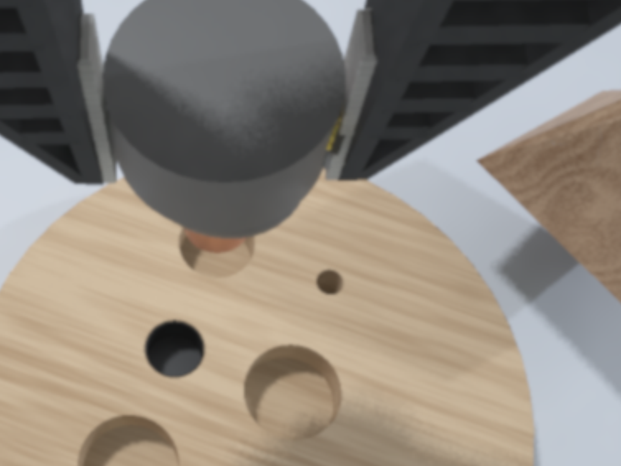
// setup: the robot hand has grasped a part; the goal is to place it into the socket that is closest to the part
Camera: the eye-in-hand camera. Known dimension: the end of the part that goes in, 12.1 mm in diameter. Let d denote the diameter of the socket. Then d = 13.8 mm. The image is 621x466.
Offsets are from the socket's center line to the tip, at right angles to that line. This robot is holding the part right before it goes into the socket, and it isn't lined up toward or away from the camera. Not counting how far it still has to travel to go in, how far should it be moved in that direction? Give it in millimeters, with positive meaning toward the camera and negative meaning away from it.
+5.5 mm
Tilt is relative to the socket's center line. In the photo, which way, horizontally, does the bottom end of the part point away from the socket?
Right
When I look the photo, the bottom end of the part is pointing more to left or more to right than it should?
right
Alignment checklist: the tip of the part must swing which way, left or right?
left
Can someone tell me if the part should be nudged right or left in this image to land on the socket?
It should be nudged left.
